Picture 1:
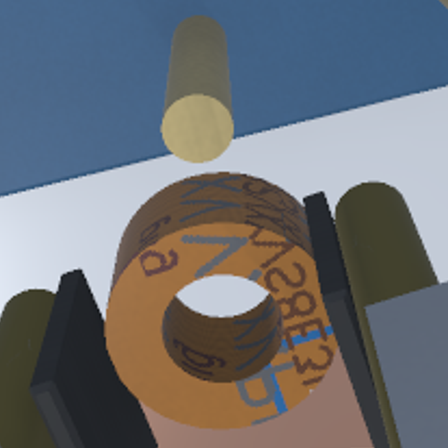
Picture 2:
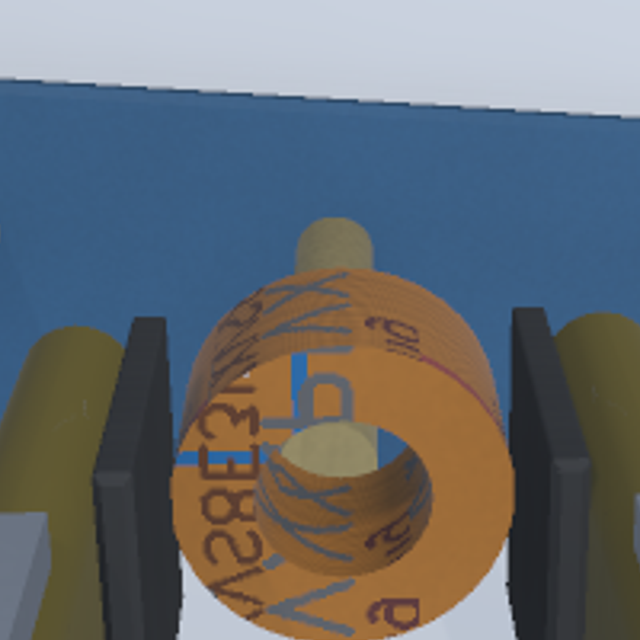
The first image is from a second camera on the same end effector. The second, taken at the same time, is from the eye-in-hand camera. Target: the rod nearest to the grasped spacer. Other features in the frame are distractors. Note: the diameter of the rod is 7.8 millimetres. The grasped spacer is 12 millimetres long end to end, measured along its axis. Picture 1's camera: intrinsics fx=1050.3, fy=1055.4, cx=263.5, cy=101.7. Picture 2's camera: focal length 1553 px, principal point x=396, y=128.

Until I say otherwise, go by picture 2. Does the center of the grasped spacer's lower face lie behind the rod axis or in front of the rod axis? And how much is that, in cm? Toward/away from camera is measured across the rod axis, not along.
in front, 1.16 cm
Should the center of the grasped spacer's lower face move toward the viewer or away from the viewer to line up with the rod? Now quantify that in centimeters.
away, 1.16 cm
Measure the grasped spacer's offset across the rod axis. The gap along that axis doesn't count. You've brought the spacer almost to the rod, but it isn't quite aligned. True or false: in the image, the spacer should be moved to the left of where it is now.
True
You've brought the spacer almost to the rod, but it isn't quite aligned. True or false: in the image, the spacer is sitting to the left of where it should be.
False
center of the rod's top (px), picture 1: x=197, y=129
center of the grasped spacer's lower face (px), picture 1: x=222, y=268
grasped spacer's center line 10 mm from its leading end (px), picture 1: x=222, y=320
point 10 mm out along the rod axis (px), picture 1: x=197, y=161
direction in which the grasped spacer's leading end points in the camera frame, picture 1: [-0.04, -0.33, 0.94]
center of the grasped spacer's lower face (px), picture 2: x=341, y=407
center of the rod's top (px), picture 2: x=328, y=466
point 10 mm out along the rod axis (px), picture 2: x=325, y=543
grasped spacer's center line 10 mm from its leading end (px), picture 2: x=343, y=485
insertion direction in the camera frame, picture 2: [-0.02, -0.36, 0.93]
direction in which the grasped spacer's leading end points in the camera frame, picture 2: [-0.04, -0.33, 0.94]
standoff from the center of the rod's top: 1.05 cm
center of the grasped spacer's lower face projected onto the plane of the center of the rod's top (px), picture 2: x=342, y=334
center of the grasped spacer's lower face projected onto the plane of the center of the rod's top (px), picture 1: x=220, y=226
